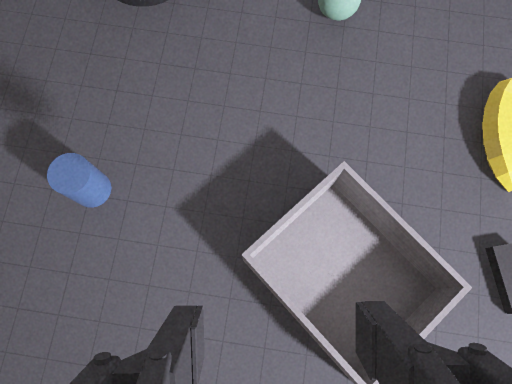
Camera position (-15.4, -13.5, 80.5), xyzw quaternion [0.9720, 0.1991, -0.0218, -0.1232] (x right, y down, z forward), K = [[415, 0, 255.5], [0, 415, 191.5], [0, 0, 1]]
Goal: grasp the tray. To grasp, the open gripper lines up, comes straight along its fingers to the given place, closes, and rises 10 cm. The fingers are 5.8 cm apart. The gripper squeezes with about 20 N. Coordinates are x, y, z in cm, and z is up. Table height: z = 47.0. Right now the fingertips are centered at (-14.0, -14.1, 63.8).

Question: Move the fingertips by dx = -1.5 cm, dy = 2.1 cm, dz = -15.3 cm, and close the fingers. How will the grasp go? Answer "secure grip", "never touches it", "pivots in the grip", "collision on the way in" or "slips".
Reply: secure grip
